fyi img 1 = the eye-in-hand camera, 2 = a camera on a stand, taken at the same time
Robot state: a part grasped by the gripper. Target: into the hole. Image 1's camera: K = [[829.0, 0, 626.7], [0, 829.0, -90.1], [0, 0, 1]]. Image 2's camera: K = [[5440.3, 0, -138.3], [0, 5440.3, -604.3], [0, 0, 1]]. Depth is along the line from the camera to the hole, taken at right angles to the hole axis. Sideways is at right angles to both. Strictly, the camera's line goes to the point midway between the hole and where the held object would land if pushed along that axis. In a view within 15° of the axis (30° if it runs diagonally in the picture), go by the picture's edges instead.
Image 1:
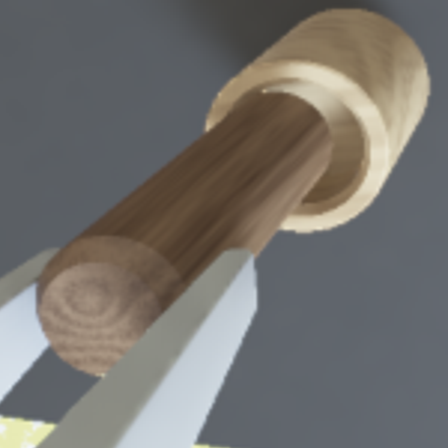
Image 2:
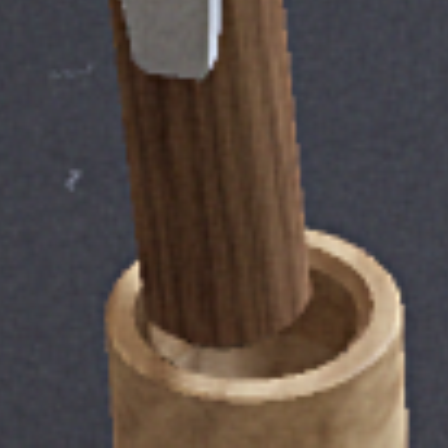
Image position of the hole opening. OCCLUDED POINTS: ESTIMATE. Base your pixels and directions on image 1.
(295, 148)

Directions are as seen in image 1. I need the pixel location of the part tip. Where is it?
(284, 137)

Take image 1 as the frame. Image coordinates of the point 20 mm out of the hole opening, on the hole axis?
(233, 222)

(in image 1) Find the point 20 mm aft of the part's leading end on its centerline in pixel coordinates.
(217, 203)

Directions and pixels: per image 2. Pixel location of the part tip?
(228, 310)

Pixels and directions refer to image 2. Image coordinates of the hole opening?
(252, 307)

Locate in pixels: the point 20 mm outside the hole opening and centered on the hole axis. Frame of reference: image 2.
(243, 131)

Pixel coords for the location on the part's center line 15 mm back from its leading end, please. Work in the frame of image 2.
(214, 178)

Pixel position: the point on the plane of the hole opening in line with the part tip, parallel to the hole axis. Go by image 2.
(228, 313)

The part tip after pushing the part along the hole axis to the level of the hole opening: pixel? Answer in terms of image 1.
(285, 136)

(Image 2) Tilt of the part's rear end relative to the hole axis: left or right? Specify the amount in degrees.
left, 2.3°

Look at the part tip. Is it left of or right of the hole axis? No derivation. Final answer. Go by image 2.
left

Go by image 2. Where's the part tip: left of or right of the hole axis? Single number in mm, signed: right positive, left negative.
-2.4

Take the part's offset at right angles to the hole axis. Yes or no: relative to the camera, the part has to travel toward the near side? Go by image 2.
No

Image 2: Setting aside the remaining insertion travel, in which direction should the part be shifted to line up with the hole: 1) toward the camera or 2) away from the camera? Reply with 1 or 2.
2
